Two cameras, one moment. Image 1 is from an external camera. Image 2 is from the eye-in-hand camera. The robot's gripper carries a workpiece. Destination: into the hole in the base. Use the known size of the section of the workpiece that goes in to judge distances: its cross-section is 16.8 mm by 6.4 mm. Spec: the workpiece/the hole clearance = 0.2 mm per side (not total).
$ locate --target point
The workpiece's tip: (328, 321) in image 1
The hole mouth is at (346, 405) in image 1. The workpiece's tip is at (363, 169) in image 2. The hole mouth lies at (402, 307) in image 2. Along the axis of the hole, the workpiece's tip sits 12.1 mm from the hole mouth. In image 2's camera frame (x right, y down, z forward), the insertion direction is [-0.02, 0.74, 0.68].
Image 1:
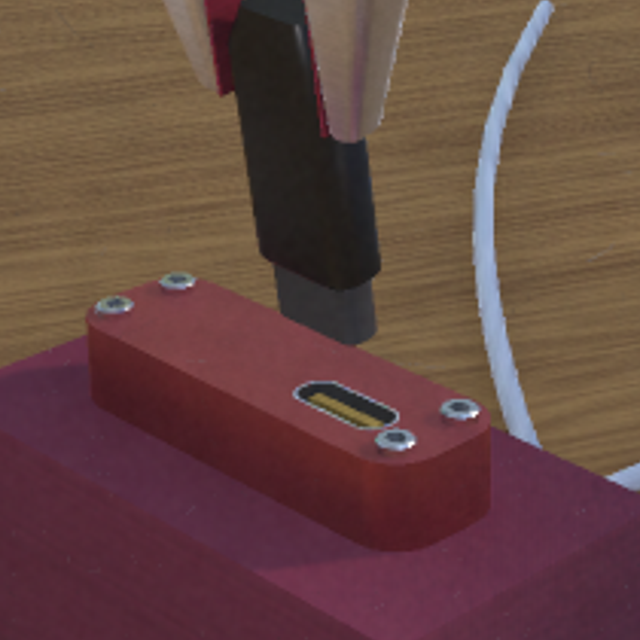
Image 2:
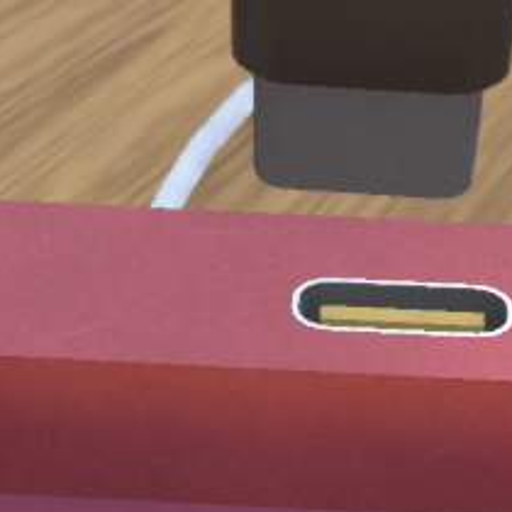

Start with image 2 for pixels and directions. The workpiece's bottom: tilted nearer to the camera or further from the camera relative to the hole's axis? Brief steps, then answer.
If it were straight, the workpiece would be seen about 62° from end-on
It's seen about 53° from end-on
Its top leans 62 - 53 = 9° nearer to the camera, so its bottom points further from the camera
=> Further
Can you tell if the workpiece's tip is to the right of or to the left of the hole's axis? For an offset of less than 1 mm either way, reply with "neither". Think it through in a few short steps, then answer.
Bottom at (363, 169), hole at (402, 307)
Gap along the axis ≈ 12.1 mm
Pushed straight in, it lands at (357, 303)
Its miss has a component of 45.6 px to the left
Scale that way ≈ 12.2 px/mm
Offset = 45.6 / 12.2 = 3.7 mm
=> Left
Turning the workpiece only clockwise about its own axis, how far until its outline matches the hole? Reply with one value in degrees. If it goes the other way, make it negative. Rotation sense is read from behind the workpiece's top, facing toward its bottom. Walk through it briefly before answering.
Across its bottom, its midline runs from (254, 162) to (472, 177)
Matched to the hole, that would run from (254, 162) to (472, 177)
So it's rolled about 0°
=> 0
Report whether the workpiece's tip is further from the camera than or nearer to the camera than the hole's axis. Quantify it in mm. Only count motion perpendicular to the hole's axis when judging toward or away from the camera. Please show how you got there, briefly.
Image 2: bottom at (363, 169), hole at (402, 307)
Image 1: bottom at (328, 321), hole at (346, 405)
Let g be the gap along the axis, d the offset away from image 2's camera, and s the offset to the right in image 2
s ≈ -3.7 mm
In image 2 it looks 10.2 mm out along the axis: 0.84 g + 0.54 d + 0.01 s = 10.2
In image 1 it looks -2.4 mm across the axis (right is positive): 0.73 d + 0.68 s = -2.4
Solving: g = 12.1 mm, d = 0.2 mm
=> Further, 0.2 mm
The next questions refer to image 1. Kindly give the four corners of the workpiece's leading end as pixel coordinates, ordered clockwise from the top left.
(272, 312), (304, 293), (384, 330), (352, 350)
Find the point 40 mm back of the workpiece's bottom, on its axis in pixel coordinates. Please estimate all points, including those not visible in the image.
(294, 74)
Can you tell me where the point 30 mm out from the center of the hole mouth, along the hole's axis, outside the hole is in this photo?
(343, 214)
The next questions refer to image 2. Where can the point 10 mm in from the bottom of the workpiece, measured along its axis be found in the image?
(371, 55)
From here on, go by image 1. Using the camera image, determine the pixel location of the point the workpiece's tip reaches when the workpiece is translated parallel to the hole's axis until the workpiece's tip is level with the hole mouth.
(329, 396)
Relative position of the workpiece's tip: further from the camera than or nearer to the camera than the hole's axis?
Further
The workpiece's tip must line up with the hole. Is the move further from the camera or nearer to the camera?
Nearer
